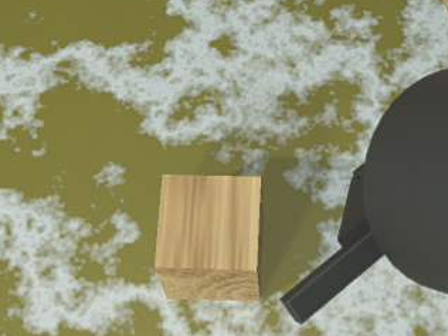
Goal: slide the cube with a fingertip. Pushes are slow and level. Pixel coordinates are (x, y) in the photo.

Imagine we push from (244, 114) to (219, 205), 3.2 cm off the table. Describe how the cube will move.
It slides along with almost no turn.

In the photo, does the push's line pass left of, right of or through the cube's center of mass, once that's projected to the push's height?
Through it

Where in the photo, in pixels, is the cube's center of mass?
(212, 239)

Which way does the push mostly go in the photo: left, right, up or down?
down
